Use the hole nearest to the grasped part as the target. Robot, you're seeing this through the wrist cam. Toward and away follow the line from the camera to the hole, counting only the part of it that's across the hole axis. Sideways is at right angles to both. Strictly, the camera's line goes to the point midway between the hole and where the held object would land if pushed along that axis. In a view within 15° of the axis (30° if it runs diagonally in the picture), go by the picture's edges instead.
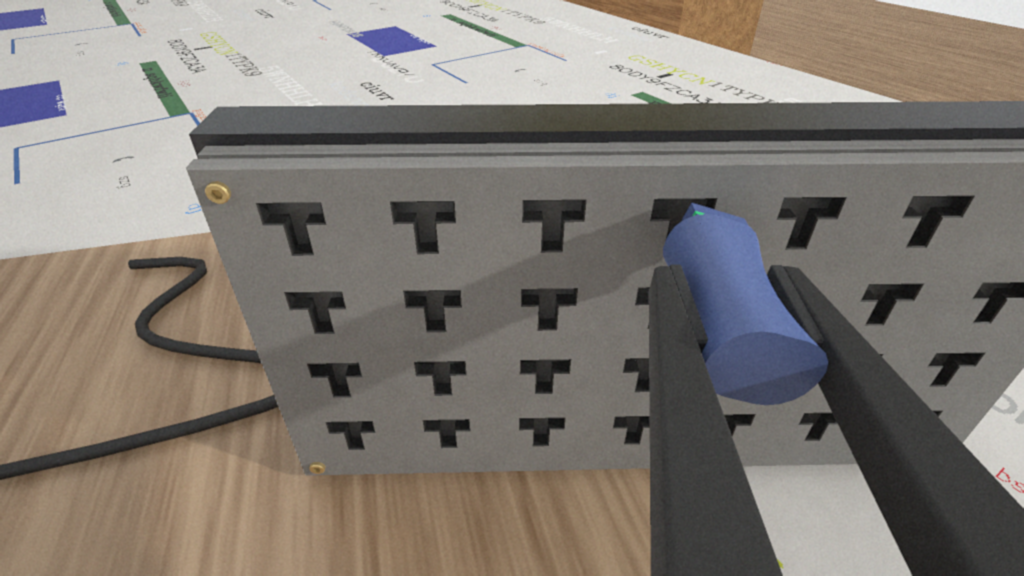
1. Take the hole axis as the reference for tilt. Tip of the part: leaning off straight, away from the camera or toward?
Away

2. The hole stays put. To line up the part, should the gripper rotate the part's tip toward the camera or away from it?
Rotate the tip 2° toward the camera.

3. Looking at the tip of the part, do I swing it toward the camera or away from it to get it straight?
Toward

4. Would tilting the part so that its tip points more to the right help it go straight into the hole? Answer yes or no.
no

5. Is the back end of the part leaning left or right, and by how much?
Left, 2°

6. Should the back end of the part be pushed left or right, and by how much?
Right, 2°

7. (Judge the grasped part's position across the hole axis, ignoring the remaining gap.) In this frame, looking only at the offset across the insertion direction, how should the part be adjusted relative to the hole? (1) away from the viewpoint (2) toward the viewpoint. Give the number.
2

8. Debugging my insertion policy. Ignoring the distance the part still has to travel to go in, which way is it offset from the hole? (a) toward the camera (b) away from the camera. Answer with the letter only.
b

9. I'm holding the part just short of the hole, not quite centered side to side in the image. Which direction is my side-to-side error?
Rightward.

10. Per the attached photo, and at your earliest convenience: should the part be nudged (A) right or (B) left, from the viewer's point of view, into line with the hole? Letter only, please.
B

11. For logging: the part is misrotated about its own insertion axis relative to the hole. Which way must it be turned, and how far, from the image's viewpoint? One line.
counterclockwise 17 degrees
